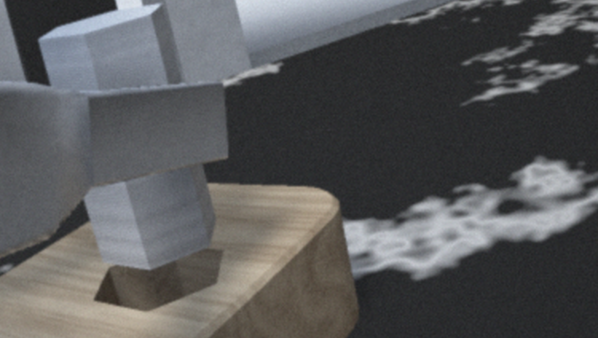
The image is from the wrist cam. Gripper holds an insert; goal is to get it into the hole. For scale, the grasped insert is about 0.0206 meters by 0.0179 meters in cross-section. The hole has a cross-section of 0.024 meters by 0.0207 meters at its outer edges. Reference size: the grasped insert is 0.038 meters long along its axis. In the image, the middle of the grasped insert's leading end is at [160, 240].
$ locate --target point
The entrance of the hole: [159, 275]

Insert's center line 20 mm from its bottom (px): [130, 128]
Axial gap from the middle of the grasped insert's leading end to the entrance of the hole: 5.6 mm
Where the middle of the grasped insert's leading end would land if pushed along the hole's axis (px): [169, 269]
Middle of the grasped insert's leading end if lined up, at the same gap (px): [151, 246]

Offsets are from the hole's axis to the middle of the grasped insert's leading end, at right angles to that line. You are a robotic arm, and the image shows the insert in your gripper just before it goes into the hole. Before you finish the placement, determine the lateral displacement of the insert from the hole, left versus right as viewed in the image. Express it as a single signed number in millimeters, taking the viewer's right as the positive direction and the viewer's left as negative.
+1.8 mm

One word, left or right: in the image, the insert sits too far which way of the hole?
right

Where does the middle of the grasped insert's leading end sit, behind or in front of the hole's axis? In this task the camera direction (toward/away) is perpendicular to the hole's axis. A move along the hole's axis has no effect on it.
Behind

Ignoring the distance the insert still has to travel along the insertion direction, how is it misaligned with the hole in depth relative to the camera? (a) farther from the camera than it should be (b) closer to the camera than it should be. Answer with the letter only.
a
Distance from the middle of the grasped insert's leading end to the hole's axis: 2.1 mm
